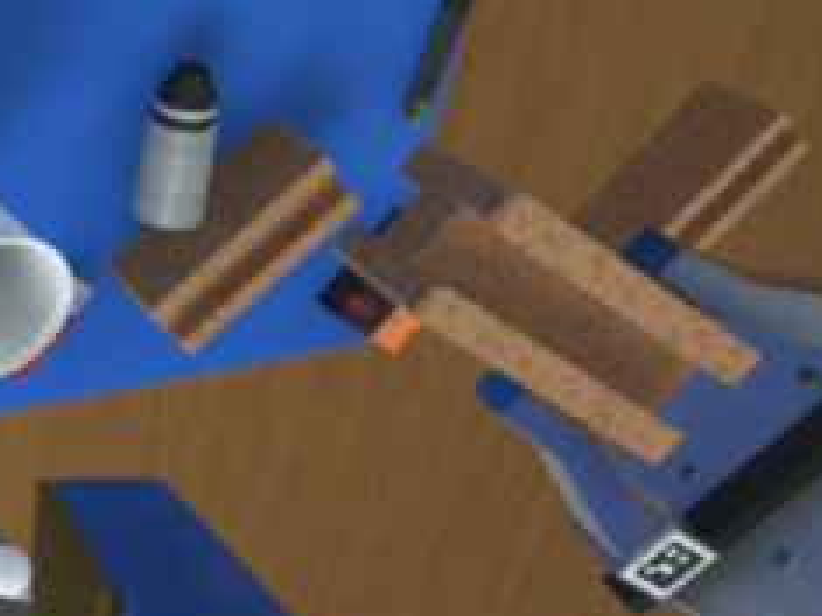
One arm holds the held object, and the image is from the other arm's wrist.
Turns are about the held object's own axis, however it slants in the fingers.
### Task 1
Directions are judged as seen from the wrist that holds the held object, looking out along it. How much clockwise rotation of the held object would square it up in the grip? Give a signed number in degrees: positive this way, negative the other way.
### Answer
-7
